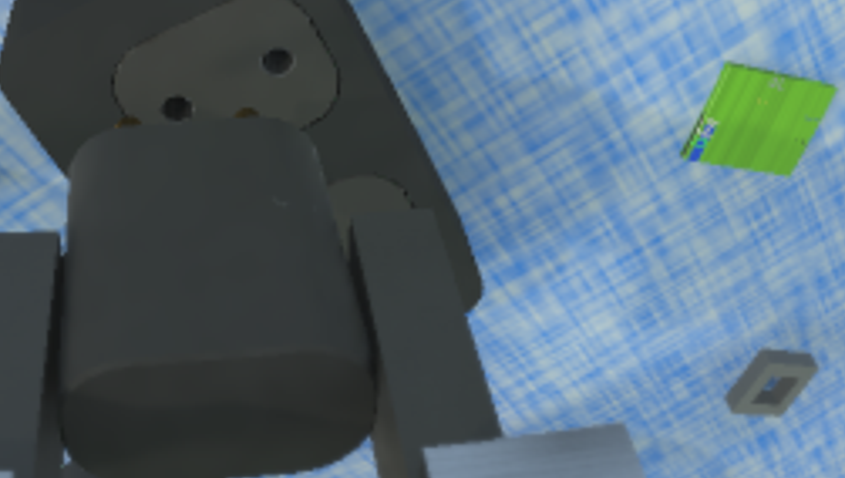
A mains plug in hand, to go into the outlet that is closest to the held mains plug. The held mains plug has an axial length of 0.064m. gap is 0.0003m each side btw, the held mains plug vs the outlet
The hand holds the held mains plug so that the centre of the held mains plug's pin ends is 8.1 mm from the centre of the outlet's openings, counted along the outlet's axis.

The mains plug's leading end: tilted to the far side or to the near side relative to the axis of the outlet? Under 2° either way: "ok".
ok
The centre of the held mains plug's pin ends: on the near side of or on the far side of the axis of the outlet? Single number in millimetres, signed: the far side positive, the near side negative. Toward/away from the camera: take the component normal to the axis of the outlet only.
1
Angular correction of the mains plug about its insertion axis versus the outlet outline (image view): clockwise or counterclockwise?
counterclockwise
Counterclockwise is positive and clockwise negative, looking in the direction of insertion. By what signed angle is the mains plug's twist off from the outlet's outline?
-26°
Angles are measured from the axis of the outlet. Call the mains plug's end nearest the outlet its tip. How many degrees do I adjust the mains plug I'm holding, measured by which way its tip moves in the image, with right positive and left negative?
2°
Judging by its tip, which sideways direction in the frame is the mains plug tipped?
Left
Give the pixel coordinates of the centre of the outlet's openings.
(227, 86)
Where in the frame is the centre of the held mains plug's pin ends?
(188, 121)
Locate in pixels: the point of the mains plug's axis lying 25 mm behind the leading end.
(198, 217)
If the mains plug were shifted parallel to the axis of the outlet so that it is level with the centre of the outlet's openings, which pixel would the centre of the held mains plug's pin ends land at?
(187, 94)
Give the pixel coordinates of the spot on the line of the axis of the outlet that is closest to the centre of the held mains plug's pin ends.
(229, 113)
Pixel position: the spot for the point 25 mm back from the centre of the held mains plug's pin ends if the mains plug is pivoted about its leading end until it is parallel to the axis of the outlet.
(192, 220)
